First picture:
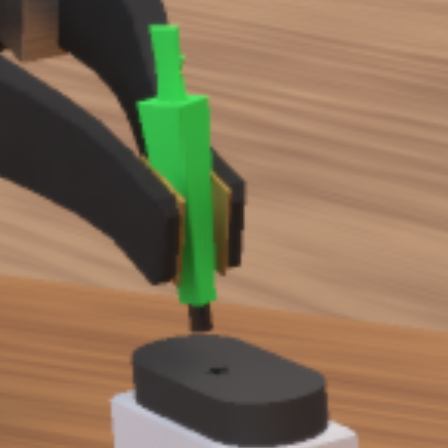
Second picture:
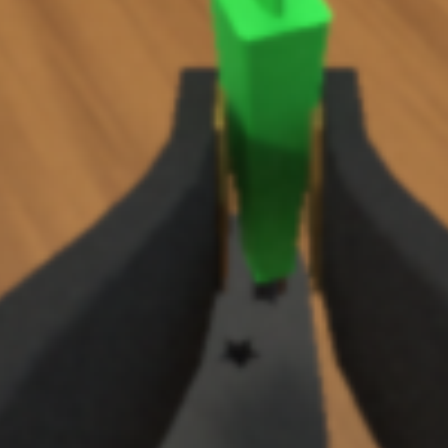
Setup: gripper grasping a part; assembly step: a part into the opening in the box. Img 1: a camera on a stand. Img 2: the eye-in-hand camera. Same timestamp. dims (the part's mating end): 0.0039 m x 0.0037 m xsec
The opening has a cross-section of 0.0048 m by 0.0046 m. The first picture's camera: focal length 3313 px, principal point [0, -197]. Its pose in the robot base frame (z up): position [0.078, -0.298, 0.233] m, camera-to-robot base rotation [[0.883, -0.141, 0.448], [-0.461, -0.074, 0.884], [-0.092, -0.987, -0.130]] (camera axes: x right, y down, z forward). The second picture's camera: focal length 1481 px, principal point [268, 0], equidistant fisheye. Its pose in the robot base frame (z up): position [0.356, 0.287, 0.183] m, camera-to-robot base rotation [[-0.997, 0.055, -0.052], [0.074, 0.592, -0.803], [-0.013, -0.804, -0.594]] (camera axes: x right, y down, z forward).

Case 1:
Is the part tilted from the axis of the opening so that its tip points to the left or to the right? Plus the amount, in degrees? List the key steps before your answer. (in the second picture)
Tip at [268, 292]
30 mm back along its center line: [267, 84]
If it were straight, that would be at [263, 72]
The difference has a component of 3.8 px to the right
At about 10.91 px/mm, that's 3.8 / 10.91 = 0.3 mm
Its tail end leans asin(0.3 / 30) = 1° that way, so its tip points to the left
Answer: 1° left
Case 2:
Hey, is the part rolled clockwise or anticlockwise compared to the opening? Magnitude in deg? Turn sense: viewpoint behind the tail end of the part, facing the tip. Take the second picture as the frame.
Can't tell exactly from this view: somewhere between 11° clockwise and 28° anticlockwise. I'd look again from closer, or from another side.
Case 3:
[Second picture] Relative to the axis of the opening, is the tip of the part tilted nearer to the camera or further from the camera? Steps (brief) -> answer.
Tip at [268, 292]
30 mm back along its center line: [267, 84]
If it were straight, that would be at [263, 72]
The difference has a component of 11.0 px nearer to the camera
At about 6.94 px/mm, that's 11.0 / 6.94 = 1.6 mm
Its tail end leans asin(1.6 / 30) = 3° that way, so its tip points further from the camera
Answer: Further
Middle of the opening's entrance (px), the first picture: [218, 370]
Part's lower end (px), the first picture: [201, 330]
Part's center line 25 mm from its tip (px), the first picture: [184, 189]
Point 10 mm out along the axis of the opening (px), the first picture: [213, 315]
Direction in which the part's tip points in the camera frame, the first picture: [0.12, 0.99, 0.09]
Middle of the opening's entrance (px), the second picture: [239, 352]
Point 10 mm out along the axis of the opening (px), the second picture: [237, 291]
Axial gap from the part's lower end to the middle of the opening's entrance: 8.2 mm
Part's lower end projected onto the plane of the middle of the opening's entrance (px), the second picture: [269, 342]
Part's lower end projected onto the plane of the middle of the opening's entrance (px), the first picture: [205, 376]
